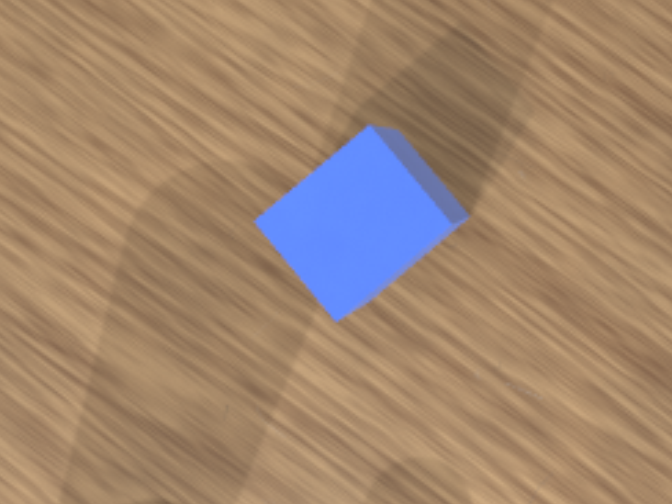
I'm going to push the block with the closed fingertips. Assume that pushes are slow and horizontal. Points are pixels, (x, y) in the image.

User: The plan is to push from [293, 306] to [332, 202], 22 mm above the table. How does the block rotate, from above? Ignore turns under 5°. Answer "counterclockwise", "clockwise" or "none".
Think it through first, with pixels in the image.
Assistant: In the image, it goes mostly up.
The center of mass is at [369, 218]. Projected to the push's height, it's at [374, 217].
The push's line passes left of the center of mass.
Pushing up, left of the center of mass, turns it clockwise.
Answer: clockwise
